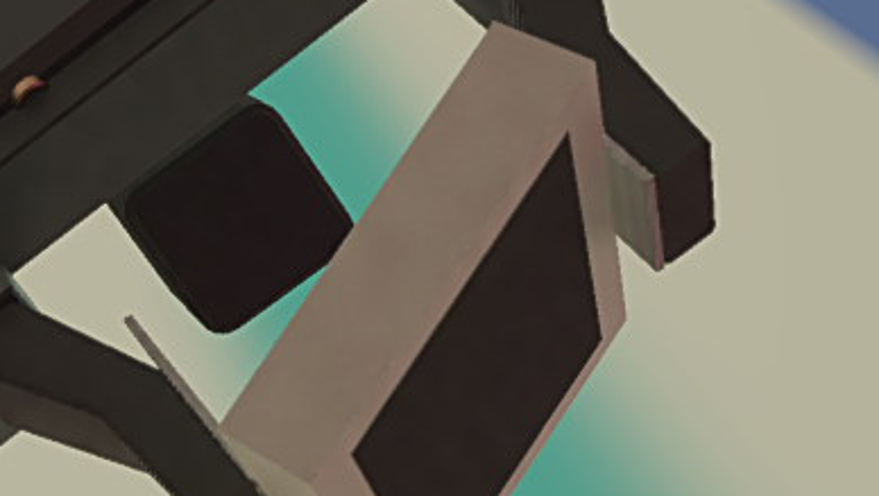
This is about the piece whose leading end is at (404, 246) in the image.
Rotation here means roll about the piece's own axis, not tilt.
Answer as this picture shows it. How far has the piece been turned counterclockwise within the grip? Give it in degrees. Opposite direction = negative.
20
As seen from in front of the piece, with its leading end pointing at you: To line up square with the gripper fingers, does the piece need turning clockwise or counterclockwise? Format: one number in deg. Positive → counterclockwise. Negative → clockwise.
-20
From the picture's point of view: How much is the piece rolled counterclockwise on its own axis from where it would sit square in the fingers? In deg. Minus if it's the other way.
20
